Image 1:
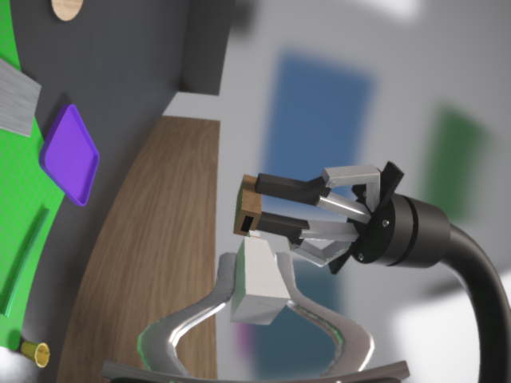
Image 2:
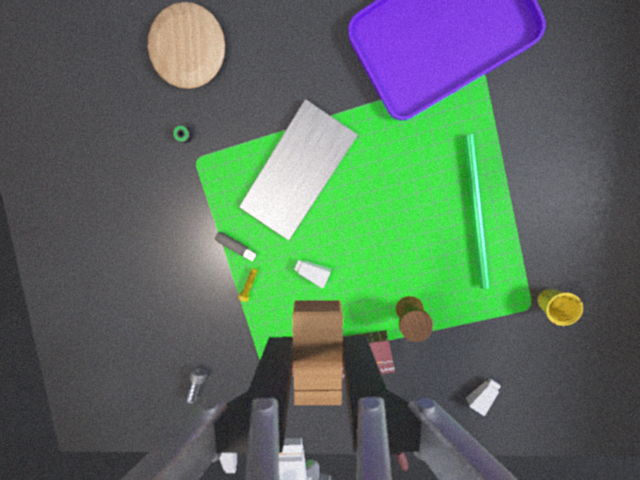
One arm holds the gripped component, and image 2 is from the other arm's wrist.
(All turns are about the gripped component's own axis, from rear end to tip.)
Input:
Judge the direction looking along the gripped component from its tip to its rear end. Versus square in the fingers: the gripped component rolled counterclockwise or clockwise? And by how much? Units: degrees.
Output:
20 degrees counterclockwise
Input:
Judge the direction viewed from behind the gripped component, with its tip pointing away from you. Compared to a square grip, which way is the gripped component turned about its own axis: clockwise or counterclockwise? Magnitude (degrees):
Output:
20 degrees clockwise
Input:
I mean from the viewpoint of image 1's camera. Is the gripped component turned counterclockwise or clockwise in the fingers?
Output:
Clockwise
